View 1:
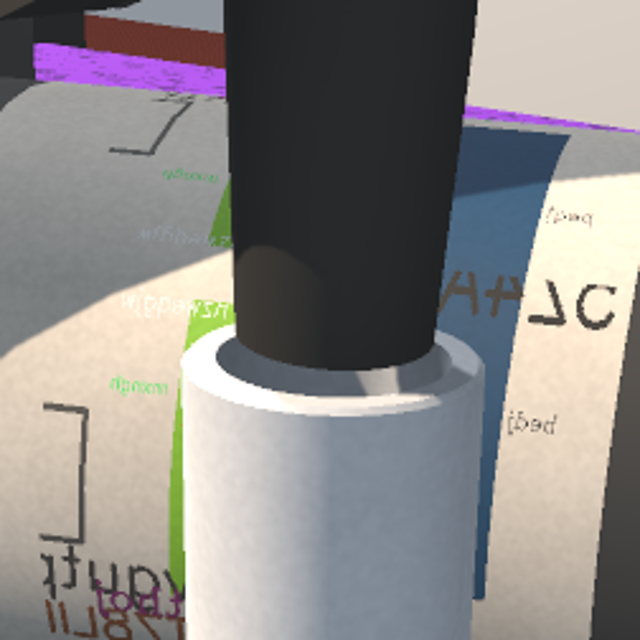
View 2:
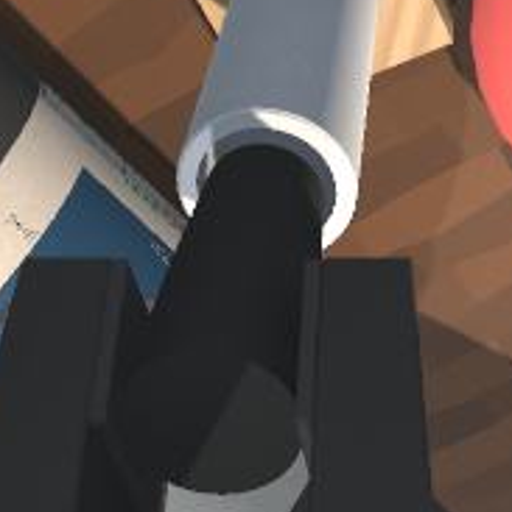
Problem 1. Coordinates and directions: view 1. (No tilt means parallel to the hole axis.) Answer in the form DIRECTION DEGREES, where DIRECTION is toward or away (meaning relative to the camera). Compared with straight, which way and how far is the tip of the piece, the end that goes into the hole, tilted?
away 2
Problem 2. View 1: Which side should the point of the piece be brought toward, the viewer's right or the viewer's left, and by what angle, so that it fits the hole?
The viewer's right, 2°
